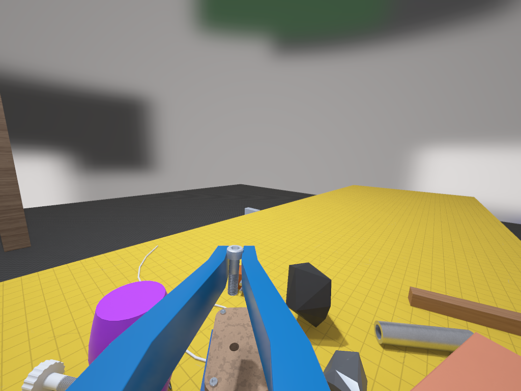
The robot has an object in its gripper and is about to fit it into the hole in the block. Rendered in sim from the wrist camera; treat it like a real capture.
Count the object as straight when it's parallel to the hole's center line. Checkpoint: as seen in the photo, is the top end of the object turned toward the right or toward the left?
right
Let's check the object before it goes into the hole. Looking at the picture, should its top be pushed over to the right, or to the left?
Left
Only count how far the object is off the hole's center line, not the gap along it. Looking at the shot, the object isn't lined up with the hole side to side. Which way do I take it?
Right
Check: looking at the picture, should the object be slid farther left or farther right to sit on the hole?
Farther right
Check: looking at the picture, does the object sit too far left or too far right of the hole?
Too far left
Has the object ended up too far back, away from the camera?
No
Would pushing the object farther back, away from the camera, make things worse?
No
